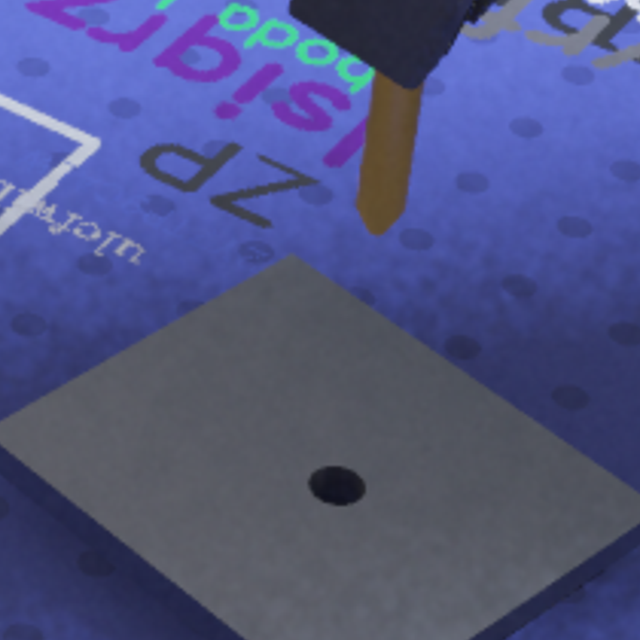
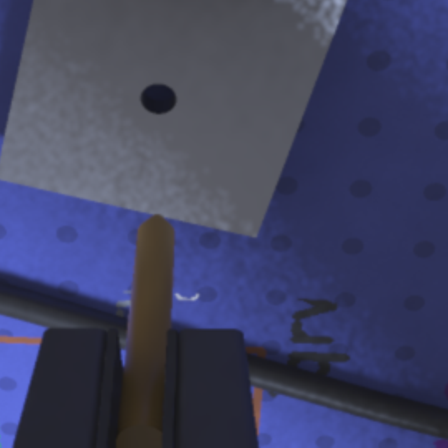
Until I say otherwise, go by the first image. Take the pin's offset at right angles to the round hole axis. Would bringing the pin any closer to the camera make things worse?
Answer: No
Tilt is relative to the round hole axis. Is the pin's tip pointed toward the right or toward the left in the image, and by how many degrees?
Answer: Toward the right, 3°
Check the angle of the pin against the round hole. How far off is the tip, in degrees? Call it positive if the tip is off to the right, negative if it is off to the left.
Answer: +3°
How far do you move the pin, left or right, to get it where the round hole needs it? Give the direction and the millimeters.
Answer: 1 mm right
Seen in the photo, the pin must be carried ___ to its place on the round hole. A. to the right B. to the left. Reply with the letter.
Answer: A
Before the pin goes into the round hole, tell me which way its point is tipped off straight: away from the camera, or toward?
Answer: Toward
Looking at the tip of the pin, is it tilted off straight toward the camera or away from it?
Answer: Toward
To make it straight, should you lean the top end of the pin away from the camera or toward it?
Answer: toward
